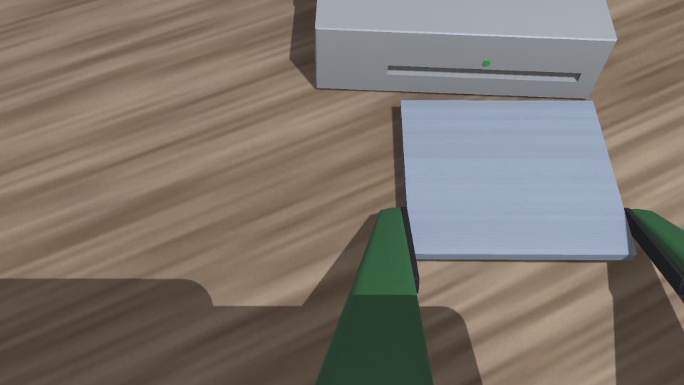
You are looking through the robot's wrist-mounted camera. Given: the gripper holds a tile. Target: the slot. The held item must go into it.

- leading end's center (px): [495, 103]
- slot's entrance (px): [483, 73]
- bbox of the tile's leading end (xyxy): [399, 99, 592, 107]
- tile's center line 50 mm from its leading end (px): [521, 253]
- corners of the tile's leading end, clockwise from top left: [400, 99], [592, 100], [589, 107], [399, 106]
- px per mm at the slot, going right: 3.5
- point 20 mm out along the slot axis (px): [490, 126]
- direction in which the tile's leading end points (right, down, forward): [0.01, -0.82, 0.57]
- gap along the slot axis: 7 mm
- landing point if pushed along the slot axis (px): [493, 84]
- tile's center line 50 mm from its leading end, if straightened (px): [515, 254]
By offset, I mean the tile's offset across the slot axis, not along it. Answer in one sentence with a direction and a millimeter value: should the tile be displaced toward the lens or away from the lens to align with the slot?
It should be displaced 5 mm toward the lens.
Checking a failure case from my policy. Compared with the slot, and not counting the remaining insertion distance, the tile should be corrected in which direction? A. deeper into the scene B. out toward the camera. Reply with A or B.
B
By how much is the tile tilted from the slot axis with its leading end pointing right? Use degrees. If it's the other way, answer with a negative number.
-2
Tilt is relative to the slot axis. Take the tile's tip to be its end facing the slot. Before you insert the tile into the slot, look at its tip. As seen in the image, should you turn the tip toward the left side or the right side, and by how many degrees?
The right side, 2 degrees
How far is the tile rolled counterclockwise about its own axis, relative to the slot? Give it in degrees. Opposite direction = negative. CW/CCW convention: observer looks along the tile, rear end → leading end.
1
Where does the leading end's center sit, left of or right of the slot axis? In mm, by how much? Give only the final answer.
right, 2 mm
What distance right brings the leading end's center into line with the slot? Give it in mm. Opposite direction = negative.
-2
